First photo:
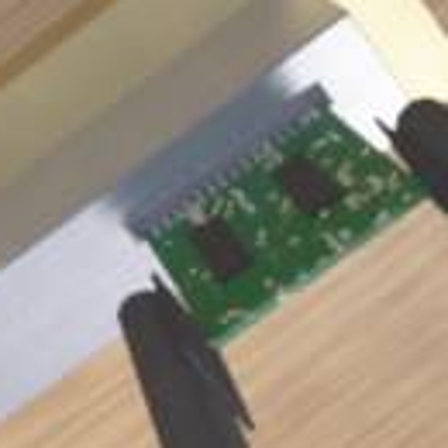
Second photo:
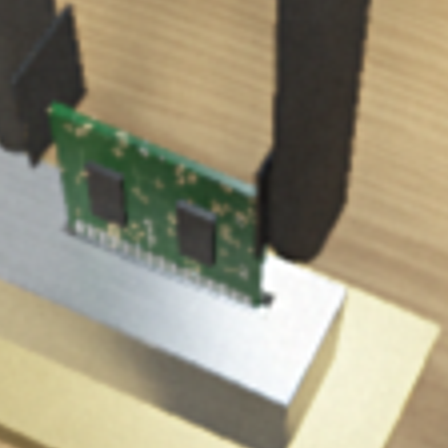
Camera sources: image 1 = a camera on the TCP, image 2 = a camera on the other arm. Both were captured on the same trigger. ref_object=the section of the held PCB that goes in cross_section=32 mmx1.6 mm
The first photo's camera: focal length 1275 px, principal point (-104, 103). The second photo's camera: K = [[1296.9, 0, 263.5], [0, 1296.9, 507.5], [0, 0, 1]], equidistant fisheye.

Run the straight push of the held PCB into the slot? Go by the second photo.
Not yet. Tilt the held PCB's back end 2° farther from the camera, pivoting on its leading end. Shift the held PCB 1 mm farther from the camera. Then push it straight in.
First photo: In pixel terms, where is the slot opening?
(226, 164)
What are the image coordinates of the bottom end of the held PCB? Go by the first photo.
(232, 171)
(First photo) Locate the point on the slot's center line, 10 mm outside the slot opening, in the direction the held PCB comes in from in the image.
(246, 190)
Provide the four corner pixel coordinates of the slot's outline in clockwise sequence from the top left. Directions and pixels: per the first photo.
(123, 223), (317, 83), (331, 102), (138, 241)
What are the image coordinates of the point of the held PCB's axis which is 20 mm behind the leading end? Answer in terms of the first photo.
(281, 227)
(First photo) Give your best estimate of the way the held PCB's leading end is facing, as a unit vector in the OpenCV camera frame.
[-0.07, -0.32, 0.95]
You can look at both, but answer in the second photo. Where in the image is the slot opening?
(167, 261)
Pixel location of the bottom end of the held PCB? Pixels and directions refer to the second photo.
(164, 265)
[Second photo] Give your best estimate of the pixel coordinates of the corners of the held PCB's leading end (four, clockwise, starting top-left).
(74, 220), (262, 304), (257, 313), (69, 228)
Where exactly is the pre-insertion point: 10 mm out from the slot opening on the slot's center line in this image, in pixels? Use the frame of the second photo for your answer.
(165, 228)
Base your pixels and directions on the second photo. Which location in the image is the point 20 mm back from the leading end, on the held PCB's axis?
(161, 200)
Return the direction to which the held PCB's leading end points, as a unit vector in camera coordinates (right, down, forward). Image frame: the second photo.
[-0.05, 0.27, 0.96]
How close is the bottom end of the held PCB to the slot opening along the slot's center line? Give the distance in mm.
1 mm
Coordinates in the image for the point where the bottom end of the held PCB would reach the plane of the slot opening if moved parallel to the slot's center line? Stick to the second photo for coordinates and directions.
(164, 267)
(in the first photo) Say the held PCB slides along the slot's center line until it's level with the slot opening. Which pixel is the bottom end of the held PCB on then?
(230, 169)
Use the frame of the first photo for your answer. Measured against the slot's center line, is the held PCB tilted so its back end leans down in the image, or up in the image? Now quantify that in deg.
0°
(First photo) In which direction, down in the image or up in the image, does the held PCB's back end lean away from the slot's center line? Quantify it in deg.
0°
